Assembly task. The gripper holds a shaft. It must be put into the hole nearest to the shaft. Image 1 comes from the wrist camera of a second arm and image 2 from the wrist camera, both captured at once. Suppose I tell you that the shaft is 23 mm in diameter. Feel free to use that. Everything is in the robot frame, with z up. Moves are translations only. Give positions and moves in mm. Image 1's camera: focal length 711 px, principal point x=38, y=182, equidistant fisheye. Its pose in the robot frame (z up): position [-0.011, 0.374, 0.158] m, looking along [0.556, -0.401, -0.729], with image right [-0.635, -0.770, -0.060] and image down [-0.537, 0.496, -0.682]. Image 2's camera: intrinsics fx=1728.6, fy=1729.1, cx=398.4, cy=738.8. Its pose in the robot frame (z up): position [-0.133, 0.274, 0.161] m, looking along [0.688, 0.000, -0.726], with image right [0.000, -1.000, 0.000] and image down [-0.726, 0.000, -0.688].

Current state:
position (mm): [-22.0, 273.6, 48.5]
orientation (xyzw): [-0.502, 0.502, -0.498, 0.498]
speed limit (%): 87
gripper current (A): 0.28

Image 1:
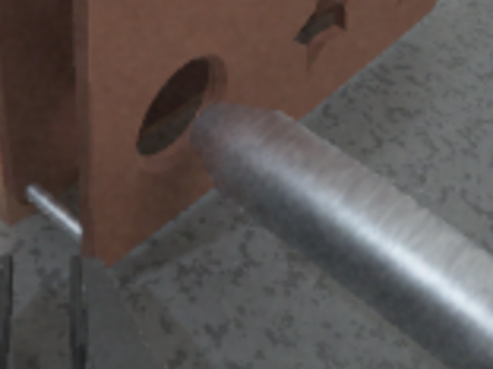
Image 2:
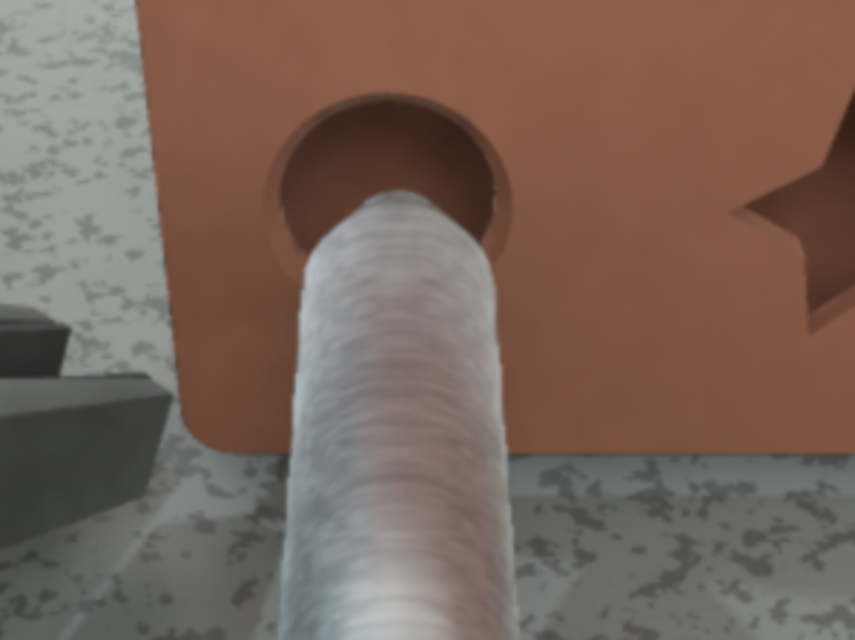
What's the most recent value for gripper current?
0.28 A
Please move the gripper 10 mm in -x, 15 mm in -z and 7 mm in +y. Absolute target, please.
[-32.0, 280.6, 33.5]
